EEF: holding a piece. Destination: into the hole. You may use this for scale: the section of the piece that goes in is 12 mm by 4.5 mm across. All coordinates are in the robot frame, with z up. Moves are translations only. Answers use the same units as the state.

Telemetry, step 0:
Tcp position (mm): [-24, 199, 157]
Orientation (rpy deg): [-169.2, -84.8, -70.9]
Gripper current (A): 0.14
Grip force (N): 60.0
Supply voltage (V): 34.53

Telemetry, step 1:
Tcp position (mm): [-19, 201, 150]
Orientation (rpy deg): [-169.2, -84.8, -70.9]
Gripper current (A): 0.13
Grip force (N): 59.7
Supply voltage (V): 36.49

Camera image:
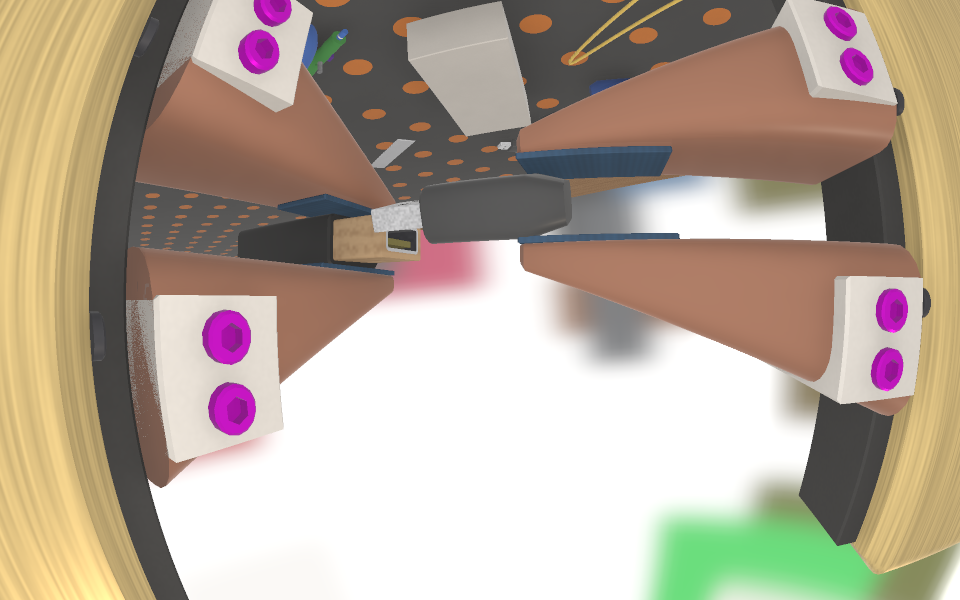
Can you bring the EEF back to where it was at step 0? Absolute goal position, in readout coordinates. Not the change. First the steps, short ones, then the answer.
Now at [-19, 201, 150]
Move by [-5, -2, 7]
x: -19 - 5 = -24
y: 201 - 2 = 199
z: 150 + 7 = 157
Final answer: [-24, 199, 157]
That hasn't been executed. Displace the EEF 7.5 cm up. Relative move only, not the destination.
[0, 0, 75]
